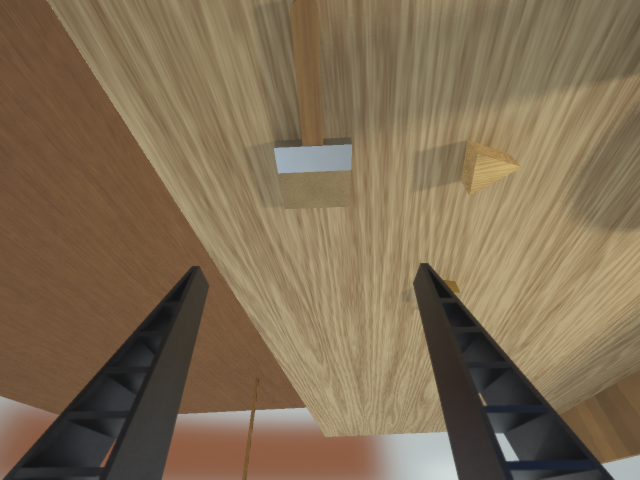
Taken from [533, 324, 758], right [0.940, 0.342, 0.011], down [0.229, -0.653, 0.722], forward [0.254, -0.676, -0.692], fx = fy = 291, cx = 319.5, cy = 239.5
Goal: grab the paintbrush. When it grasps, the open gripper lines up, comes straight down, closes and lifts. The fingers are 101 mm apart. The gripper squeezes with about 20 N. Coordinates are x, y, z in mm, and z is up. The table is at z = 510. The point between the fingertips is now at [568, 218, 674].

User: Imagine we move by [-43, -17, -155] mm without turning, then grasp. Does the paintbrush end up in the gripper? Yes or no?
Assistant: No
